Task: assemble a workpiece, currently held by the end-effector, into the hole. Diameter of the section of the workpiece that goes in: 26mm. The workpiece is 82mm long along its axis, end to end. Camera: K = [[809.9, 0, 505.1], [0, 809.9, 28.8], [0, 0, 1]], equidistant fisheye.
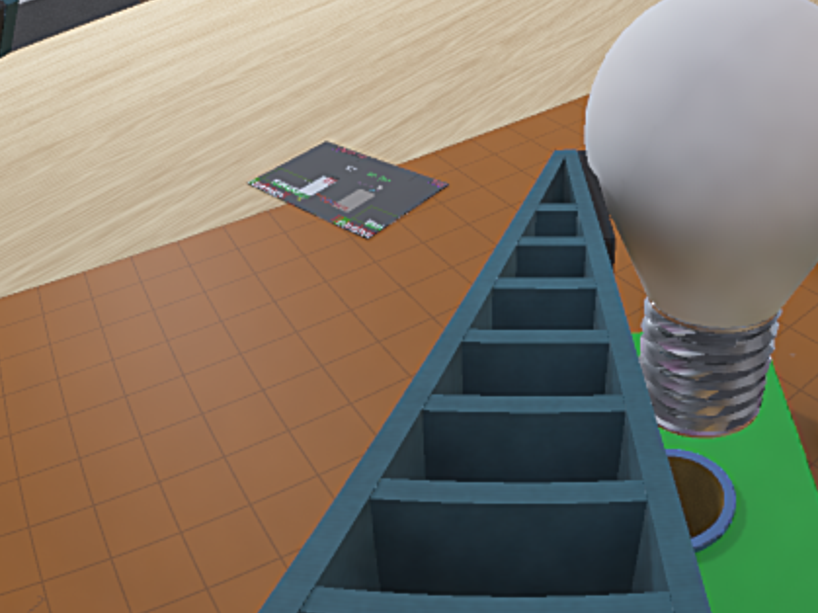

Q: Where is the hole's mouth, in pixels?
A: (667, 497)
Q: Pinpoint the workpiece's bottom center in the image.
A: (697, 401)
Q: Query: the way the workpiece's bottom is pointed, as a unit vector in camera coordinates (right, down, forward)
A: [-0.02, 0.98, 0.20]
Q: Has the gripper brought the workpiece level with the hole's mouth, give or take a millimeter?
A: no
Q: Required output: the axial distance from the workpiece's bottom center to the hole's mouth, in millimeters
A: 39 mm
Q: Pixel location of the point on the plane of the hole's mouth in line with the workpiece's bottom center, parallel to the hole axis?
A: (683, 514)
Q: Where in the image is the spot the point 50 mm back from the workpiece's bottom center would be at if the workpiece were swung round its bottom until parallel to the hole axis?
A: (716, 188)
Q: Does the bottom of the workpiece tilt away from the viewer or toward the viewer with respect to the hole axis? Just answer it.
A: toward
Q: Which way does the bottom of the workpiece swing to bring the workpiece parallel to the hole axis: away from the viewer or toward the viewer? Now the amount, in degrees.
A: away, 9°
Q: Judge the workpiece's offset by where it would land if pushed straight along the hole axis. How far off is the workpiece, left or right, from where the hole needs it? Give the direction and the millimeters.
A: 4 mm right
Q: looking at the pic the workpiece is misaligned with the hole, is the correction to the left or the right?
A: to the left
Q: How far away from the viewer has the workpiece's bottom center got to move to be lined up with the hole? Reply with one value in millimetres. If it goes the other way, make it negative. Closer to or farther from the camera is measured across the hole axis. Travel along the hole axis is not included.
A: 5
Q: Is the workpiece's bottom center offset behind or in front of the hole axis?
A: in front
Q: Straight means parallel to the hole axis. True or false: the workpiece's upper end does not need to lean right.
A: true
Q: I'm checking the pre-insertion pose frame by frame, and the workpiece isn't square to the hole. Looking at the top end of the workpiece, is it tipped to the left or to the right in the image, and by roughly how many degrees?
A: To the right, about 3°
